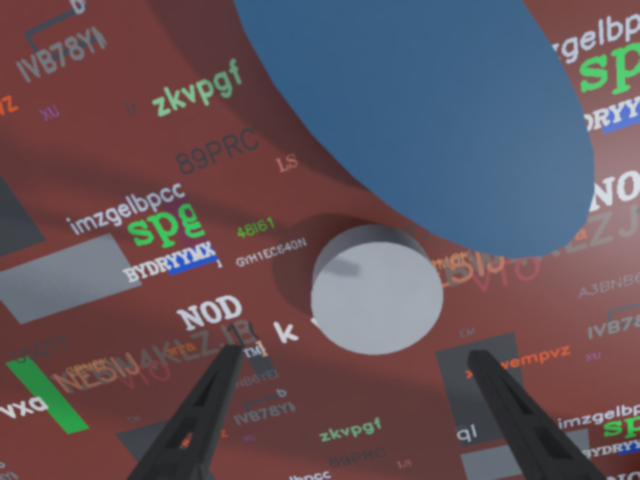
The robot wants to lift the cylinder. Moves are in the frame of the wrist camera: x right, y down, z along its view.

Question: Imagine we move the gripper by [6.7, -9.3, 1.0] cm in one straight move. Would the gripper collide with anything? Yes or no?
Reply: Yes
